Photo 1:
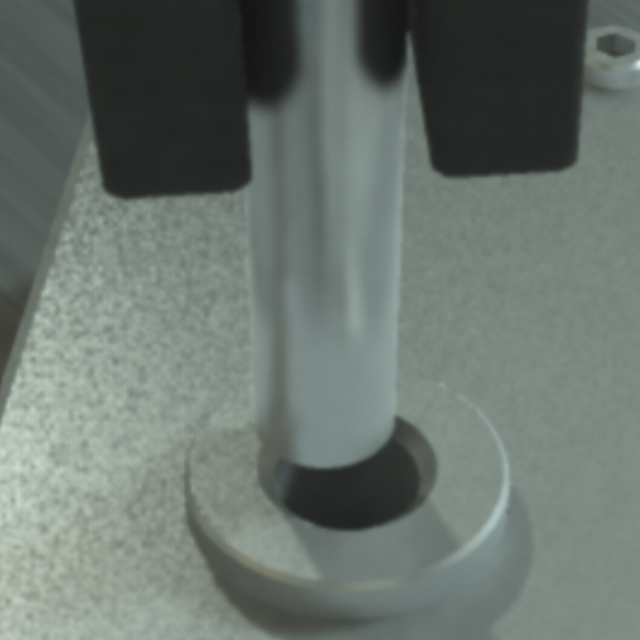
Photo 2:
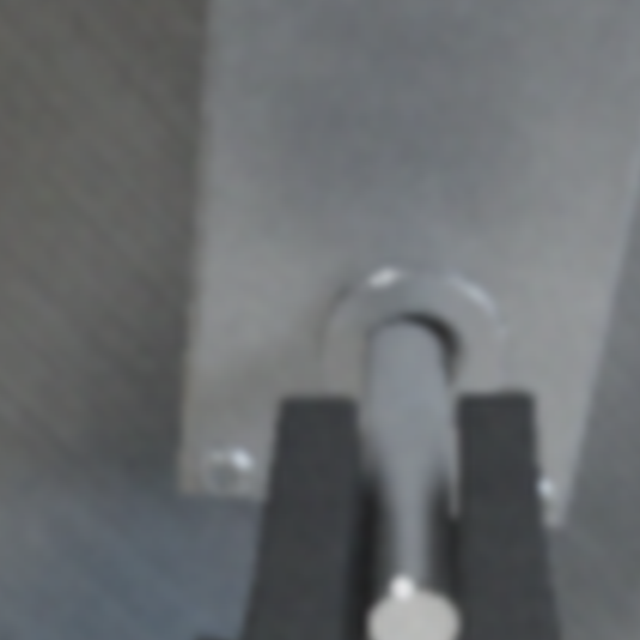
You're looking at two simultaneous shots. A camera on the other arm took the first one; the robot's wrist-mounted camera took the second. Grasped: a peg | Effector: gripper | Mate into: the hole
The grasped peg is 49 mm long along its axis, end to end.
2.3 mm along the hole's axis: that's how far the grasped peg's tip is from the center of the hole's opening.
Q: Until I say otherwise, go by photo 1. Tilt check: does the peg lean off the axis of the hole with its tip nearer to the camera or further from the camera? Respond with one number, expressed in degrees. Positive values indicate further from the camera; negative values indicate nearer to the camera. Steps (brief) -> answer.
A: Tip at (324, 426)
30 mm back along its center line: (323, 20)
If it were straight, that would be at (323, 20)
The difference has a component of 0.0 px nearer to the camera
At about 10.19 px/mm, that's 0.0 / 10.19 = 0.0 mm
Its back end leans asin(0.0 / 30) = 0° that way
Answer: 0
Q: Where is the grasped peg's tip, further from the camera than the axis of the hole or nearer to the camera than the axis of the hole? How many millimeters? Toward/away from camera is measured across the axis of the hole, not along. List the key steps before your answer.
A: Photo 1: tip at (324, 426), hole at (347, 466)
Photo 2: tip at (401, 355), hole at (414, 355)
Let g be the gap along the axis, d the offset away from photo 1's camera, and s the offset to the right in photo 1
s ≈ -1.5 mm
In photo 1 it looks 2.6 mm out along the axis: 0.72 g + 0.7 d + 0.01 s = 2.6
In photo 2 it looks 0.0 mm out along the axis: 0.5 g - 0.86 d + 0.06 s = 0.0
Solving: g = 2.4 mm, d = 1.3 mm
Answer: 1.3 mm further
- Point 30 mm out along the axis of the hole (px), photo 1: (351, 72)
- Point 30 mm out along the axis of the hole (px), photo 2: (422, 502)
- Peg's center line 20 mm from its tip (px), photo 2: (406, 450)
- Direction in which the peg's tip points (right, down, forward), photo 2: [-0.09, -0.59, 0.80]
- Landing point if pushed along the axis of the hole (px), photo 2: (401, 345)
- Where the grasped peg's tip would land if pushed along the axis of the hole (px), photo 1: (324, 452)
